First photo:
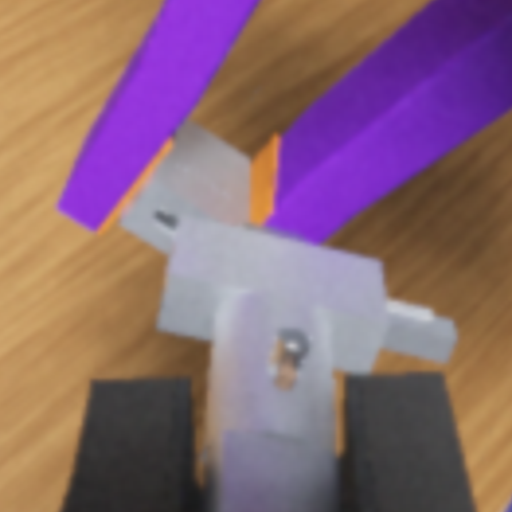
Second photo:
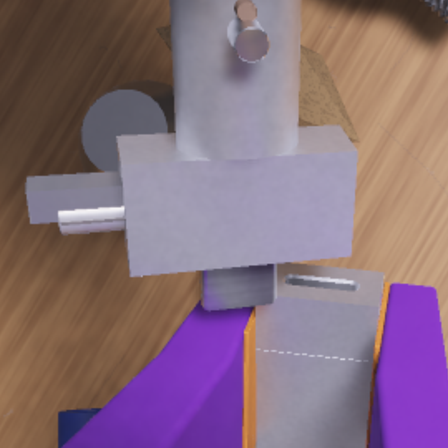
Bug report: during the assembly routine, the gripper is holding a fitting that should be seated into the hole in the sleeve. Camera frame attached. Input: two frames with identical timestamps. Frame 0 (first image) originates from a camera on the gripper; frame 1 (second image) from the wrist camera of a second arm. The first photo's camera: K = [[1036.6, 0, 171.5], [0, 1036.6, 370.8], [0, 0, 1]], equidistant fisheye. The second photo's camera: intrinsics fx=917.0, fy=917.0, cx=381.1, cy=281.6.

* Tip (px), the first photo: [273, 233]
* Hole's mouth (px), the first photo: [185, 233]
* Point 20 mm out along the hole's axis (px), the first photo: [175, 326]
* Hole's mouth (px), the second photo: [321, 282]
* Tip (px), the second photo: [239, 304]
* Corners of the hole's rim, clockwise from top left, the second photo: [287, 275], [357, 282], [356, 290], [285, 282]
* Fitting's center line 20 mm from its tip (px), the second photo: [237, 134]
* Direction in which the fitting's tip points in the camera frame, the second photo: [-0.07, 0.85, 0.52]
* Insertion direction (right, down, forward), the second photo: [-0.07, 0.83, 0.55]
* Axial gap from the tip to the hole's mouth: 0 mm
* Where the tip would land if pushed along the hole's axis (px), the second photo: [239, 306]
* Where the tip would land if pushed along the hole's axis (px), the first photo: [273, 232]

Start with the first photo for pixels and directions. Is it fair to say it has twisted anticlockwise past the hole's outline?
Yes

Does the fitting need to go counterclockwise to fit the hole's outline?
No

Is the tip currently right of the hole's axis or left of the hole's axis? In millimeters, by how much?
Right, 10 mm

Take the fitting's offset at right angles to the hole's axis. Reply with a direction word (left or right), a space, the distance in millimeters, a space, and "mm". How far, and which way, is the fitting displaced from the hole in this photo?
right 10 mm

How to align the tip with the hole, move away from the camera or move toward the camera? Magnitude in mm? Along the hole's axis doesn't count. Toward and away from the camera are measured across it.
Away, 1 mm

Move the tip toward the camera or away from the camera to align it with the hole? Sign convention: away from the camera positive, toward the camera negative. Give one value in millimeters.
1

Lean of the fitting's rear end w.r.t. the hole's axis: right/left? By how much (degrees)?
Left, 1.3°

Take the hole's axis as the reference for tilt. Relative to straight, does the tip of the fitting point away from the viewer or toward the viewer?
toward

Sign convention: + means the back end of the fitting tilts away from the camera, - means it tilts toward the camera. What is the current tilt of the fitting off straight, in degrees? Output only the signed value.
+1.8

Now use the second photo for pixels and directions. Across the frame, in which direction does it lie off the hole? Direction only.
left

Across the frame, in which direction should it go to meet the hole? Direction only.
right
